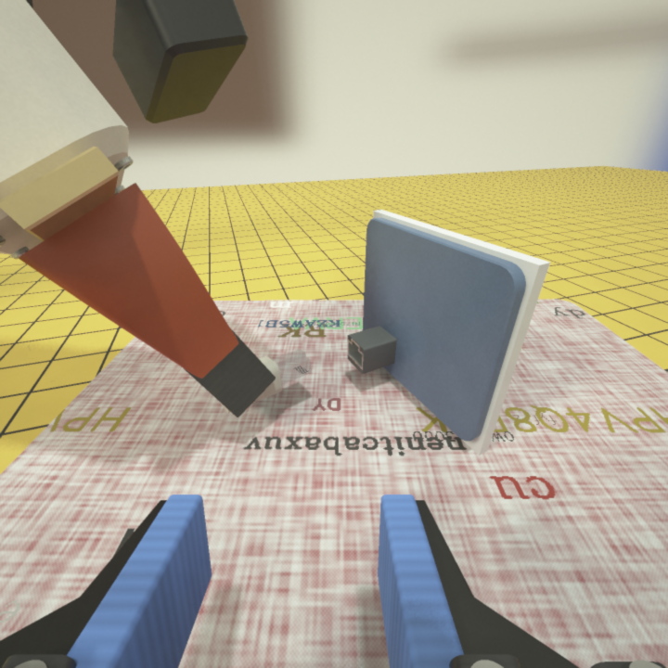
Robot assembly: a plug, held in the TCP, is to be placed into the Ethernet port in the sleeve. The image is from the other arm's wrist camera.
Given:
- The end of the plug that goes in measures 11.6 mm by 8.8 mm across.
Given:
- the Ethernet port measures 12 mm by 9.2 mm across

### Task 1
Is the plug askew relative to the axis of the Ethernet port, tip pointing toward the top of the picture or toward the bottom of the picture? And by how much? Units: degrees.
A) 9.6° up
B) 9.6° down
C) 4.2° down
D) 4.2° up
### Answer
D

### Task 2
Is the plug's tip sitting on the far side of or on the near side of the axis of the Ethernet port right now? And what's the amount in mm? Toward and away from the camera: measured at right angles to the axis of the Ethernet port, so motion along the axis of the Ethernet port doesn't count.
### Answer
far side, 4.9 mm

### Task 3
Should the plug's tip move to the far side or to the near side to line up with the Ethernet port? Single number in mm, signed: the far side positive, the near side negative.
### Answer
-4.9

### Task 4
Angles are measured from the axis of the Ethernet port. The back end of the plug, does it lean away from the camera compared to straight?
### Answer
No

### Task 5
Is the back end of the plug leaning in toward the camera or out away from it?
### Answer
toward

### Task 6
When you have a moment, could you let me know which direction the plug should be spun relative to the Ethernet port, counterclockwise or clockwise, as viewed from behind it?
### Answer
Clockwise

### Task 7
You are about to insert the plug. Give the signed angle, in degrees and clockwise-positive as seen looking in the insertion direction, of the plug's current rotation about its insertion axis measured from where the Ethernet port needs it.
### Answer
-10.6°
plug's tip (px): [304, 361]
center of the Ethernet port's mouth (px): [355, 354]
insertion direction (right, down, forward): [0.89, -0.25, 0.39]
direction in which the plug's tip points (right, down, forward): [0.81, -0.29, 0.51]
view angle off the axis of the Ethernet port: 64.7°
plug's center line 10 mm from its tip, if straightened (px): [283, 367]
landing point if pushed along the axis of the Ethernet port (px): [348, 348]
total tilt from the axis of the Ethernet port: 9.0°
